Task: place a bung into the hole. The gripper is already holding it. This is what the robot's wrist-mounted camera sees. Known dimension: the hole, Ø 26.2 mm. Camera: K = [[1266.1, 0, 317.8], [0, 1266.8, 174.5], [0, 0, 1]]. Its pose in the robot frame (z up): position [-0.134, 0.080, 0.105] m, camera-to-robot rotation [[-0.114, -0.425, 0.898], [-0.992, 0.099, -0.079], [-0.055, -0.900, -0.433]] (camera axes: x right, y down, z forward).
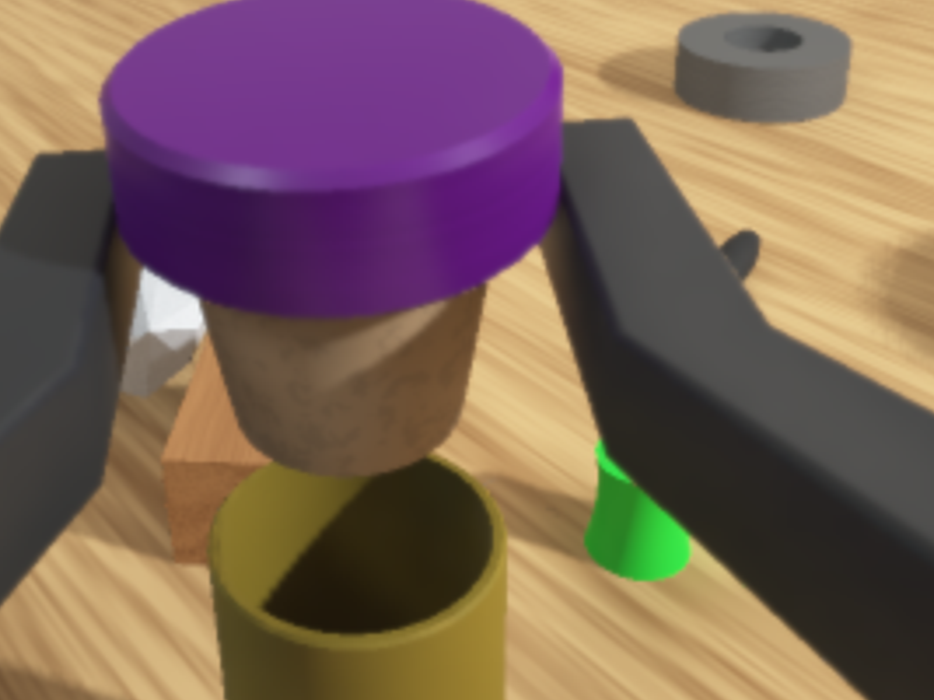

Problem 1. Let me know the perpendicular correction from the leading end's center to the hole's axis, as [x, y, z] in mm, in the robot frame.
[-0.1, 0.0, 0.0]
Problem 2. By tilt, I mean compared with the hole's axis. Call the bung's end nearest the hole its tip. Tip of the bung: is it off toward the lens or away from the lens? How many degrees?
Away from the lens, 4°
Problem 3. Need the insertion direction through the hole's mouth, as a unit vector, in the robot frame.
[0.00, 0.00, -1.00]
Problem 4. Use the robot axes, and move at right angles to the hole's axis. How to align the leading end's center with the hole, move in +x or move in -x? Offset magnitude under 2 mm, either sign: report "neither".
neither
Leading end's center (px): (348, 397)
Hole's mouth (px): (356, 531)
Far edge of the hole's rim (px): (351, 445)
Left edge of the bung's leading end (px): (234, 403)
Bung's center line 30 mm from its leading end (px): (331, 100)
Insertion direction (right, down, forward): [0.06, 0.90, 0.43]
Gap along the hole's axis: 15.6 mm
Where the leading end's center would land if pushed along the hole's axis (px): (356, 530)
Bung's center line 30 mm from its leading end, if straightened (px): (332, 90)
